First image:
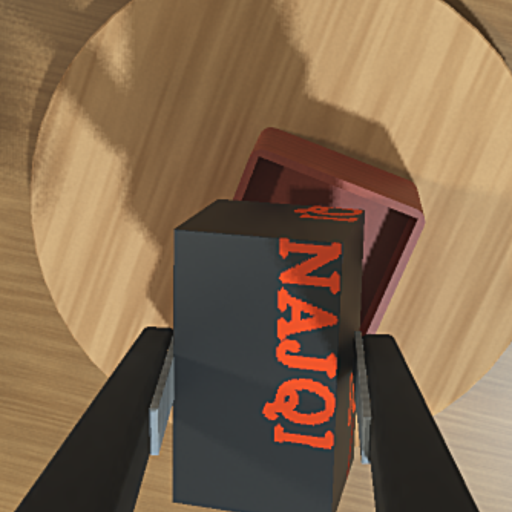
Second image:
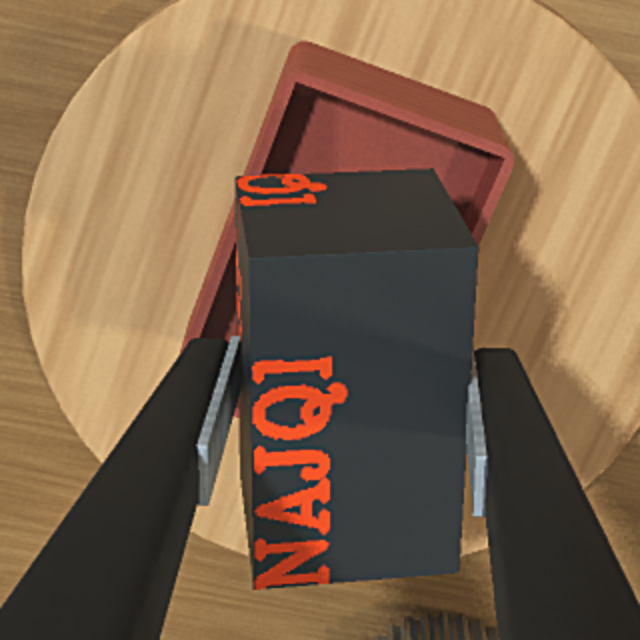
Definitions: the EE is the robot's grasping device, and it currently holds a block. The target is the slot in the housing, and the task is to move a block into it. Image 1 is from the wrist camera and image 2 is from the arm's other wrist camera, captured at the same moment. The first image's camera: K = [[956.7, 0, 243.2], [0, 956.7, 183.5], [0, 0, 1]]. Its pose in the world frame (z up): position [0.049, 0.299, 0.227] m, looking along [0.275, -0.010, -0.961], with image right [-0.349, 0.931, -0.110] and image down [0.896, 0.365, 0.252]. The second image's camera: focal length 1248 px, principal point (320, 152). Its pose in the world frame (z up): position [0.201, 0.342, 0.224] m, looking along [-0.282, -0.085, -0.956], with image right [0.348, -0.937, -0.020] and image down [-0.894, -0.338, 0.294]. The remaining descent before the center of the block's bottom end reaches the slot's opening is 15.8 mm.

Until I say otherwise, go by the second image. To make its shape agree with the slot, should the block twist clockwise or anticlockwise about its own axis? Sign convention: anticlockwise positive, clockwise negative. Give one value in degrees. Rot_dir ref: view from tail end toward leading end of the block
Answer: -20
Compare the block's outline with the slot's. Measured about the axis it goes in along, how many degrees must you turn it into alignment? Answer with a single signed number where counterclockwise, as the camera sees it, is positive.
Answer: -20 degrees
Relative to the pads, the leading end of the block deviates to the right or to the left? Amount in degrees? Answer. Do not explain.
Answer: left, 11°
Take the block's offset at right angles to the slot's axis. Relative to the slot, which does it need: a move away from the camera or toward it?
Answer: toward
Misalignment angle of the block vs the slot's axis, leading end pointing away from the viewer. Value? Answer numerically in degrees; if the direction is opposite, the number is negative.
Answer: -4
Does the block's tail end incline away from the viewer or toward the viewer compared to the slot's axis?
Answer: away
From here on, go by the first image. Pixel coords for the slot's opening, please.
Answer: (288, 306)
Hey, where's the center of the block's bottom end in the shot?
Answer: (286, 328)
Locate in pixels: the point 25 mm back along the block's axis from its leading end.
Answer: (255, 375)
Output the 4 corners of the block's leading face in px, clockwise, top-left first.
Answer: (218, 198), (365, 209), (354, 457), (214, 438)
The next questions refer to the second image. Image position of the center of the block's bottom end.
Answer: (332, 326)
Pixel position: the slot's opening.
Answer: (337, 277)
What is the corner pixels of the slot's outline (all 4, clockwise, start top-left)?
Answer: (295, 81), (505, 158), (375, 455), (180, 388)
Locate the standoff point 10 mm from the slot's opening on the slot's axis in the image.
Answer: (337, 302)
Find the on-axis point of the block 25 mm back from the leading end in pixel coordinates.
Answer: (358, 417)
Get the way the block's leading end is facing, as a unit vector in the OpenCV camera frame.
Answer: [-0.13, -0.36, 0.92]
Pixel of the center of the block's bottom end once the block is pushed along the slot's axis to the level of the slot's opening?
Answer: (333, 285)
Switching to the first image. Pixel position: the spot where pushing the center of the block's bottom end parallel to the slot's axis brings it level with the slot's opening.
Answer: (291, 299)
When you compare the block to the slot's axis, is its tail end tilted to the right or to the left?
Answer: left
